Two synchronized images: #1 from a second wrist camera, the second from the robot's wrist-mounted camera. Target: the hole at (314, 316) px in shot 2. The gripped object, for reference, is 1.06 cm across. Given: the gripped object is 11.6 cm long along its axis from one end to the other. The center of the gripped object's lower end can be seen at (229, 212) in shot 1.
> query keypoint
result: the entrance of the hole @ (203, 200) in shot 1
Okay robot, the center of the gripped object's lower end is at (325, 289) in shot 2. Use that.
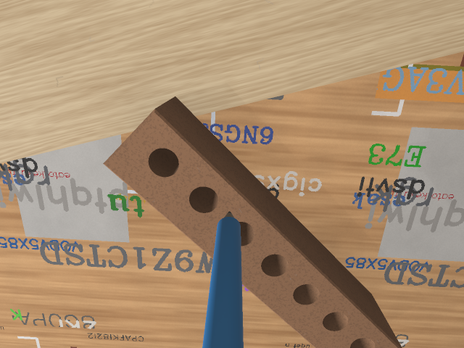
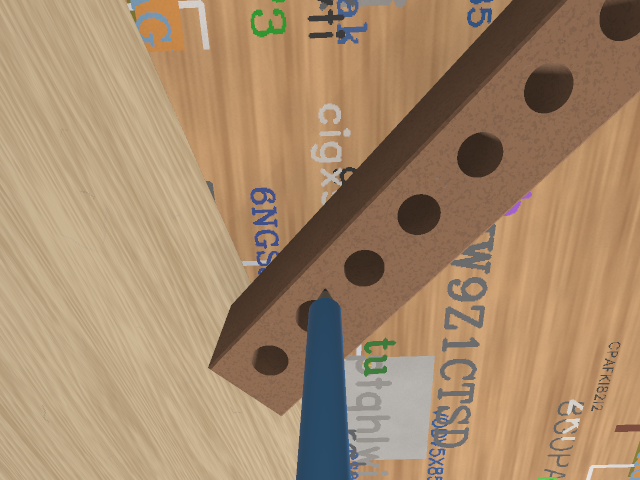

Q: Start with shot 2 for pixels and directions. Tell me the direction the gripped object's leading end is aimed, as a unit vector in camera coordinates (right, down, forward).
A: [0.02, -0.37, 0.93]
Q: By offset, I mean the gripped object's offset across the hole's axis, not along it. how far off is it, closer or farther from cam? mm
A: closer, 13.4 mm
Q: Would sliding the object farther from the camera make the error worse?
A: No
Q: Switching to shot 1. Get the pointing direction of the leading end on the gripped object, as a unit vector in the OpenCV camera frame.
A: [0.02, -0.33, 0.94]
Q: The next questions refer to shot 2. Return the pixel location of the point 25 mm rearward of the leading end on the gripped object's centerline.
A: (324, 330)
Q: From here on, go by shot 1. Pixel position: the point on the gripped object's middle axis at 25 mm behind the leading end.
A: (228, 239)
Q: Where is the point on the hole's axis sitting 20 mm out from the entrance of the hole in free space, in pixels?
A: (198, 219)
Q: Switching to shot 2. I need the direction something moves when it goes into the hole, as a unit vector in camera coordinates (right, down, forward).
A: [0.00, -0.38, 0.93]
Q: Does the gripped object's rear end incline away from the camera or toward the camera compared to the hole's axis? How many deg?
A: 0.2° toward
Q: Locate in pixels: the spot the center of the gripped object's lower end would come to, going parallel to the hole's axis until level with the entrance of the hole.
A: (325, 285)
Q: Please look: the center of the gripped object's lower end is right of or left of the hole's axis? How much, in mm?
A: 3.9 mm right
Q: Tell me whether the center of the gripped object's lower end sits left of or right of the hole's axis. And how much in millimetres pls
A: 3.9 mm right
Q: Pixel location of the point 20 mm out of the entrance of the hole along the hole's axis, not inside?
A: (314, 349)
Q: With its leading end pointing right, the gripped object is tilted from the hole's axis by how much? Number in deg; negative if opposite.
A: 1.1
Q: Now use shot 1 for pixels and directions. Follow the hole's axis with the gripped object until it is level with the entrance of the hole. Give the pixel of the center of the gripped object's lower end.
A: (229, 209)
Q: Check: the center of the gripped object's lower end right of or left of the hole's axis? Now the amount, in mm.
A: 13.6 mm right
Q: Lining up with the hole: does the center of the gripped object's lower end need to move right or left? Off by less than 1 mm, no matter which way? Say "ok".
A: Left
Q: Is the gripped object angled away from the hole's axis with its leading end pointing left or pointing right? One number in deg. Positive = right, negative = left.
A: -0.1
